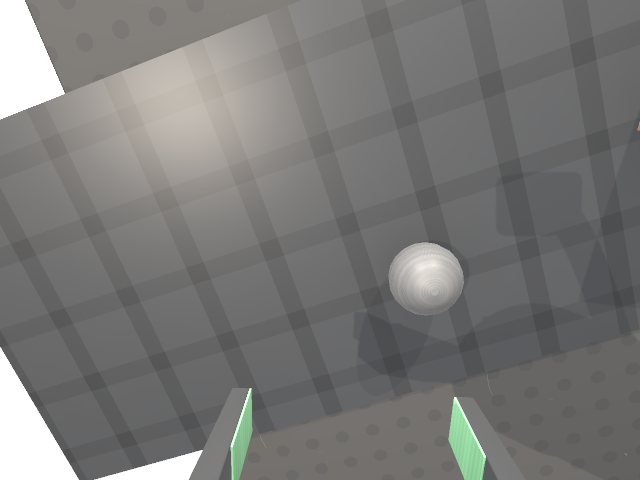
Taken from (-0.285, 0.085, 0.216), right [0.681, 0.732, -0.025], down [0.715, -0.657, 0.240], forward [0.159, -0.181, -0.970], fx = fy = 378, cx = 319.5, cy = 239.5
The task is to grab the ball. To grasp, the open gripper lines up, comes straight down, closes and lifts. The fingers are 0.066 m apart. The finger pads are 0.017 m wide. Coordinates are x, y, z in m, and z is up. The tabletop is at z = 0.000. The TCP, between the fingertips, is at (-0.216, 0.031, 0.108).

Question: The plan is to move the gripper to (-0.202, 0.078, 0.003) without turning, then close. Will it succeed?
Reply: Yes

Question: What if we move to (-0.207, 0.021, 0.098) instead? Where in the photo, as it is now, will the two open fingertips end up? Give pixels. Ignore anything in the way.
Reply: (255, 423) and (434, 430)

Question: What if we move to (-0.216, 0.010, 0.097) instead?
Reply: (217, 422) and (395, 430)

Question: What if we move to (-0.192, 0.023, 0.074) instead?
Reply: (294, 403) and (446, 409)

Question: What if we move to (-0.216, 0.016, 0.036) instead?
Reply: (258, 334) and (384, 339)

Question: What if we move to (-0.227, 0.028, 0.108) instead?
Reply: (222, 395) and (423, 403)

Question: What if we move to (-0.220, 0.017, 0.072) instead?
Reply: (239, 367) and (392, 373)

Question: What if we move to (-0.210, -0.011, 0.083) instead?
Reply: (203, 437) and (360, 443)

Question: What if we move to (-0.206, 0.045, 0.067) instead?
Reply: (309, 343) and (461, 349)
